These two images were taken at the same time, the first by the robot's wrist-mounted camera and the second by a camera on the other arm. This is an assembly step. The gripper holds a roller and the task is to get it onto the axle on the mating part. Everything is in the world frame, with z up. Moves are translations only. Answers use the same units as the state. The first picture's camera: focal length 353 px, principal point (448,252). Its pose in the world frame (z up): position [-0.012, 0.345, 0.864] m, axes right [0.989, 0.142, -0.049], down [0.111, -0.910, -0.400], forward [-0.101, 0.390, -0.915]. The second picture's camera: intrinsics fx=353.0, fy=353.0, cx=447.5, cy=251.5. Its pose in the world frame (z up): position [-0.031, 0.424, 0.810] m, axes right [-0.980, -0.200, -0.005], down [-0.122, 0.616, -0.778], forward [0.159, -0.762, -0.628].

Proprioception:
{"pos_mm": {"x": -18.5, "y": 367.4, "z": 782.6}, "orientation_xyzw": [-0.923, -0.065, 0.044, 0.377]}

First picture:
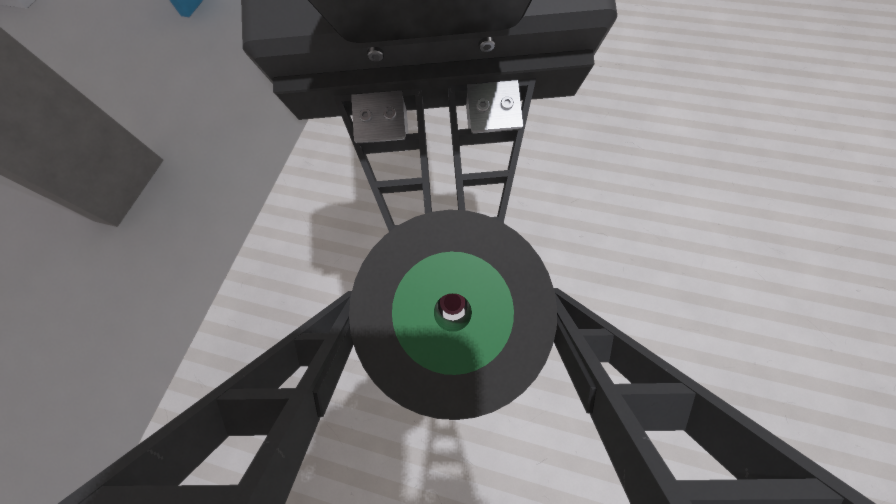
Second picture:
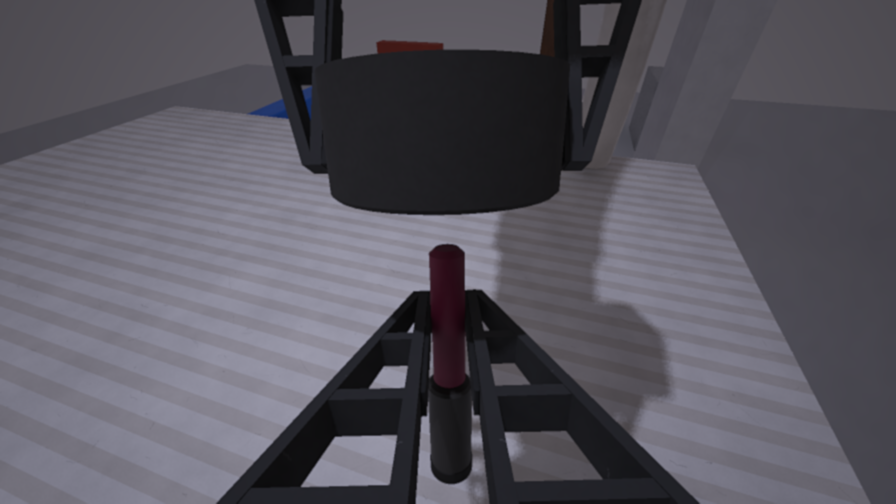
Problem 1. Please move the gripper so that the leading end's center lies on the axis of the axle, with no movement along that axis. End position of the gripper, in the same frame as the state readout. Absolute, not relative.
{"x": -18.5, "y": 367.4, "z": 782.6}
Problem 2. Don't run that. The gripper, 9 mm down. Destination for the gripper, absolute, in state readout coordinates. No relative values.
{"x": -18.5, "y": 367.4, "z": 773.6}
